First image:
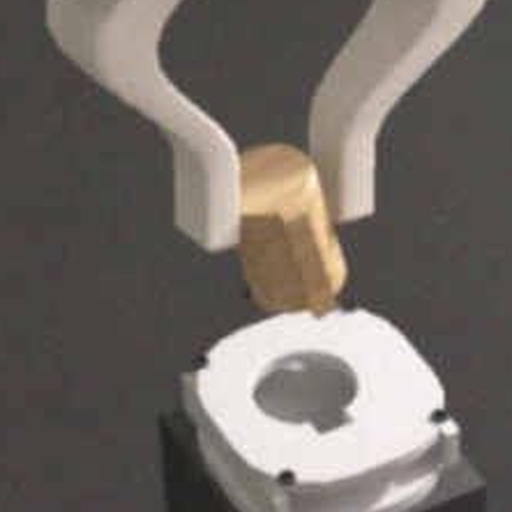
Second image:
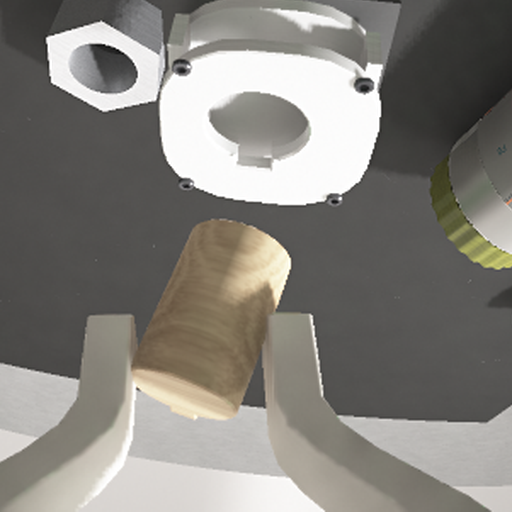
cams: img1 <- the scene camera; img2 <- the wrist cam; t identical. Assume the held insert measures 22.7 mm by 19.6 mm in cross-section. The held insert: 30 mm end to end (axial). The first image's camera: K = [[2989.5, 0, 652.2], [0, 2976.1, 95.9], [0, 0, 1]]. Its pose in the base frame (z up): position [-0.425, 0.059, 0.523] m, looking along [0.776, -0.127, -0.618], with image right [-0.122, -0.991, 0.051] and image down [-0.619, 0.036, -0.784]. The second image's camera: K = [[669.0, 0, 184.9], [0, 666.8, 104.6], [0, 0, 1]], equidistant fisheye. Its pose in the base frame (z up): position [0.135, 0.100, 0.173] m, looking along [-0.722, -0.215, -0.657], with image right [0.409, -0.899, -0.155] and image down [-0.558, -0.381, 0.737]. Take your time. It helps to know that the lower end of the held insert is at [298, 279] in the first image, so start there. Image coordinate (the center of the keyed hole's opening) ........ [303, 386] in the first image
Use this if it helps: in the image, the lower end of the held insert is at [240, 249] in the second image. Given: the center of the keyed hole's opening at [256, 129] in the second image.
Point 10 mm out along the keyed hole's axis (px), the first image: [302, 351]
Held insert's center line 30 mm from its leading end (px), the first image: [265, 180]
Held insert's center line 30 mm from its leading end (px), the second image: [181, 394]
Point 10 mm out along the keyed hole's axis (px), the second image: [252, 166]
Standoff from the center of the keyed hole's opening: 30.1 mm
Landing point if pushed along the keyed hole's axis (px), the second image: [255, 127]
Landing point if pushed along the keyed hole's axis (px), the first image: [301, 385]
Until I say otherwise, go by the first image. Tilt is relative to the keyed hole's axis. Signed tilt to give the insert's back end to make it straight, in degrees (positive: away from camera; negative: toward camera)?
+6°
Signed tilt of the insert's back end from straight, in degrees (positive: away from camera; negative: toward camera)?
-6°
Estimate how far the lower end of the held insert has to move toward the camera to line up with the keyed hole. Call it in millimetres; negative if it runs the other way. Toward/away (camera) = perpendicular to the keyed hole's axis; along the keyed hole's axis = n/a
+0.4
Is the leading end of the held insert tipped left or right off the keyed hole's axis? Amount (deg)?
Right, 11 degrees
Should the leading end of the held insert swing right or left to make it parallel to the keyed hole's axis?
Left
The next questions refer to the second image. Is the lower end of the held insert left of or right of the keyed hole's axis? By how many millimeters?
Left, 0.2 mm
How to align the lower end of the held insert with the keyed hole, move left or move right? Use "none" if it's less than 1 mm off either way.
none
